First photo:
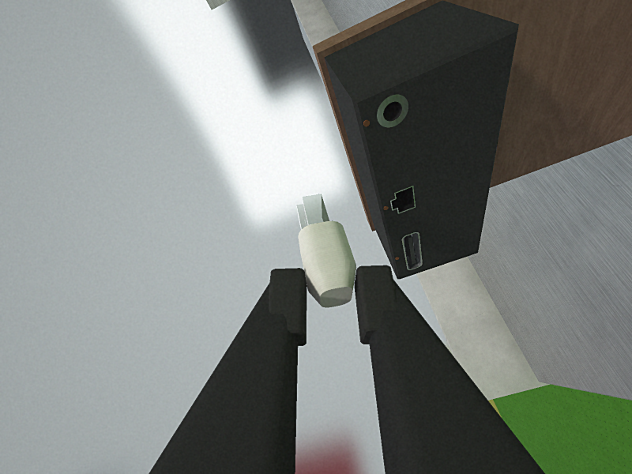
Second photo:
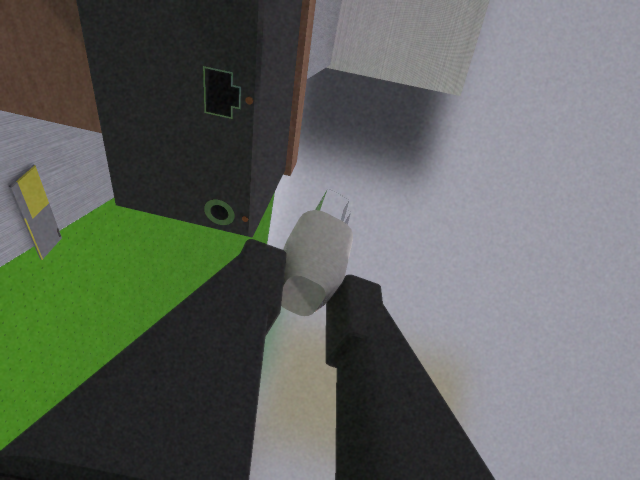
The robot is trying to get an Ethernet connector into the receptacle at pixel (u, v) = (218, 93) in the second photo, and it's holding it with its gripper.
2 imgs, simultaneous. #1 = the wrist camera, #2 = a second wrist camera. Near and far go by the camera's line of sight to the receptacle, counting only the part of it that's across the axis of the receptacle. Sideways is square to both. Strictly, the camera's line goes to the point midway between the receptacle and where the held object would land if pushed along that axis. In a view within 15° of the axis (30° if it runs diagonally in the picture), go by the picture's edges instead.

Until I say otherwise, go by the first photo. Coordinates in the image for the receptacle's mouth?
[405, 200]
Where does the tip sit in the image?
[312, 206]
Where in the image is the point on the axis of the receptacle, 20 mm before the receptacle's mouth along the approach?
[426, 235]
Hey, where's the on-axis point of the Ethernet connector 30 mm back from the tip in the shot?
[331, 279]
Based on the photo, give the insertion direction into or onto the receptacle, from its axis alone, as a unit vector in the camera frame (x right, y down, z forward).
[-0.17, -0.73, 0.66]
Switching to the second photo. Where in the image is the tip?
[329, 208]
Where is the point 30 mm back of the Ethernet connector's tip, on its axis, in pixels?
[306, 279]
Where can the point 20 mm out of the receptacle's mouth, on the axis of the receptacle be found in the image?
[186, 127]
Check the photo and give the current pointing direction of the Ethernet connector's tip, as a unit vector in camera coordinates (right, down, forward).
[0.19, -0.58, 0.79]
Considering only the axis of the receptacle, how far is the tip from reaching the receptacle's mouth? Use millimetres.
7.9 mm
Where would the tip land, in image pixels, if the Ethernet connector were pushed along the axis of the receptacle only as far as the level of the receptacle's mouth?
[334, 193]
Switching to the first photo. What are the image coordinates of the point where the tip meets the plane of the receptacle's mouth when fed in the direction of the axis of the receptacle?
[308, 193]
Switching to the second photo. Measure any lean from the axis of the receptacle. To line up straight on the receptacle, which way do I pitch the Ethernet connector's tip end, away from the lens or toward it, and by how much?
Toward the lens, 3.4°
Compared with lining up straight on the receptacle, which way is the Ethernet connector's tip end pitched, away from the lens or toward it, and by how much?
Away from the lens, 3.4°
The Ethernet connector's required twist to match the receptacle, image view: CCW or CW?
CCW
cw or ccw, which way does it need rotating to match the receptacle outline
ccw
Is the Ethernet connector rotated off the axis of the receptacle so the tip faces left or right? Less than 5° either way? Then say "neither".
neither
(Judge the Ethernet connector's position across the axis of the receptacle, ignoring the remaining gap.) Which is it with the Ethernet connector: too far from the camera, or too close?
Too far from the camera, 9.2 mm.
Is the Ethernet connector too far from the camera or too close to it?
Too far from the camera, by 9.2 mm.
